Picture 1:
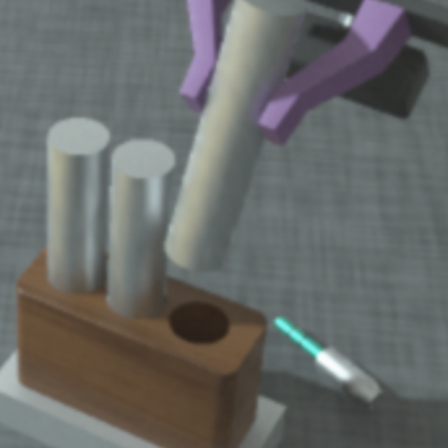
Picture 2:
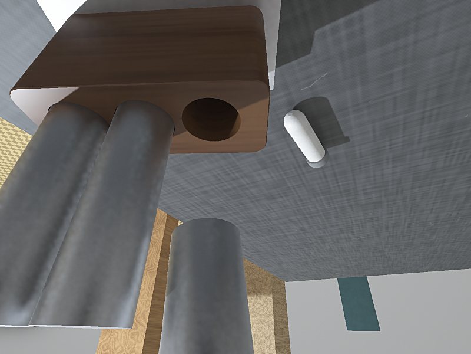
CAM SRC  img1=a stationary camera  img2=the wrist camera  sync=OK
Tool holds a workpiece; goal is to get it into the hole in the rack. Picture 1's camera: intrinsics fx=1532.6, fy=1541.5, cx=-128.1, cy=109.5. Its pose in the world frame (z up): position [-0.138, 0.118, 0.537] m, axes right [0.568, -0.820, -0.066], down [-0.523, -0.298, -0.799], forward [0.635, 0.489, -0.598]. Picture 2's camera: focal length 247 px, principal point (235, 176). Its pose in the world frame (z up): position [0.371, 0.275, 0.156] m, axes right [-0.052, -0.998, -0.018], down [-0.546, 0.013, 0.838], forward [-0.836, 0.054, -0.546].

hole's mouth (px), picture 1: (199, 323)
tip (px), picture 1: (195, 252)
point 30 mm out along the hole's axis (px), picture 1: (203, 269)
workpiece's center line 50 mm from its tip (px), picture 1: (227, 147)
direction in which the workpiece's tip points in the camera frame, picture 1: [-0.13, 0.84, 0.53]
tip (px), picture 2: (206, 237)
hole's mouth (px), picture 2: (211, 121)
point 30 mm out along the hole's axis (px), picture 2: (205, 181)
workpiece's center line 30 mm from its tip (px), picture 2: (207, 335)
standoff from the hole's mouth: 47.0 mm
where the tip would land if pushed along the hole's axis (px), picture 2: (214, 138)
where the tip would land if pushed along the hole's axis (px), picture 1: (188, 338)
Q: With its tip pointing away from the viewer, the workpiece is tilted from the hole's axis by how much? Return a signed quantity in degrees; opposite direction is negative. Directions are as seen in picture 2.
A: 10.9
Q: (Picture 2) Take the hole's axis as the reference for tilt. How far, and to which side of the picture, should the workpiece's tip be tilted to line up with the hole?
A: 4.7° to the right
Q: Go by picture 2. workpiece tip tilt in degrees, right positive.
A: -4.7
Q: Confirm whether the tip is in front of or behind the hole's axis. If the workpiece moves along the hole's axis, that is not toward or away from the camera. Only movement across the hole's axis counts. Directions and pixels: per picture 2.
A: behind
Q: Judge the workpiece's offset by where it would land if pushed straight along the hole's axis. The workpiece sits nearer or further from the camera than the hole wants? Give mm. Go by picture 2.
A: Further, 10.1 mm.
